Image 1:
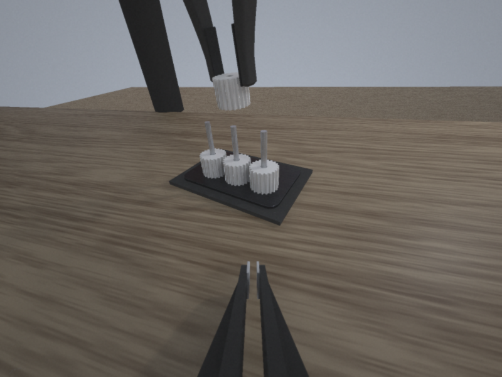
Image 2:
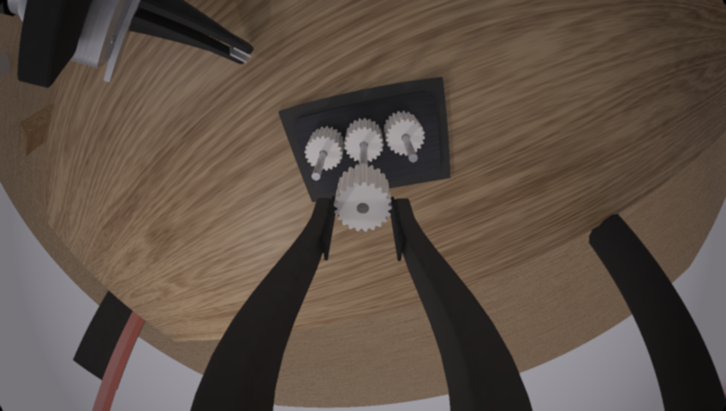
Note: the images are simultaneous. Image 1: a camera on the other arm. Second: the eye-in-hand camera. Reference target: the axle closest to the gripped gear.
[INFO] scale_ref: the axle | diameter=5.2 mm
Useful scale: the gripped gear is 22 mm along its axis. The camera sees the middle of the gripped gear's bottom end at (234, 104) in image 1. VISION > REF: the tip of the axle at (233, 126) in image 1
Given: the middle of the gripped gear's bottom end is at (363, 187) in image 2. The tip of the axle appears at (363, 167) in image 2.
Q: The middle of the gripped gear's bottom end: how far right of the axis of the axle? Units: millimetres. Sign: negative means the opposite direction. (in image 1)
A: 3
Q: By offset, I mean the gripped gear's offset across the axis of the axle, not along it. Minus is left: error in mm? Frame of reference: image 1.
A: 3 mm
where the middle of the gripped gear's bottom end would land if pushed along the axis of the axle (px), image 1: (236, 125)
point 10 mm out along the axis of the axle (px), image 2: (363, 175)
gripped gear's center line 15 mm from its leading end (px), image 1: (231, 85)
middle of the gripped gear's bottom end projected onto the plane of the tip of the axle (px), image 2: (363, 172)
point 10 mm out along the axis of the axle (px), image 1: (232, 114)
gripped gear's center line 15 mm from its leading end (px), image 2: (363, 201)
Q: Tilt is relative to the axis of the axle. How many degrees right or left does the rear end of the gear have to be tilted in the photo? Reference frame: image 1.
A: 4° right.
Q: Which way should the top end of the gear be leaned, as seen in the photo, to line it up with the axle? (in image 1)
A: Right
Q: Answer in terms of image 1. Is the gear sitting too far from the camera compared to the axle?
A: Yes
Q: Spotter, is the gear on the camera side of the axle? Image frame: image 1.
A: No
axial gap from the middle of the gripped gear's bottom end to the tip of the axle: 17 mm
